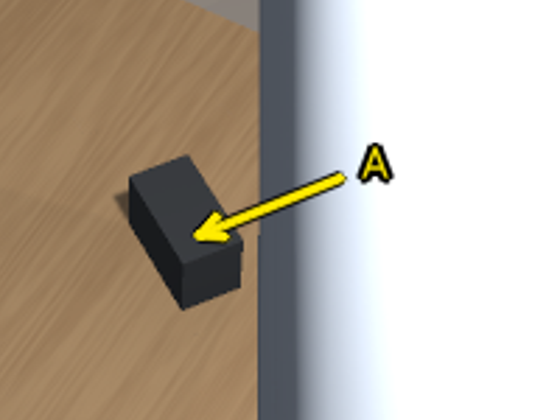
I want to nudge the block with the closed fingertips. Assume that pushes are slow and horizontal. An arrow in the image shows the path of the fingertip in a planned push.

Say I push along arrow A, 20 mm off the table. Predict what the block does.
It slides, and turns clockwise by about 45° (seen from above).
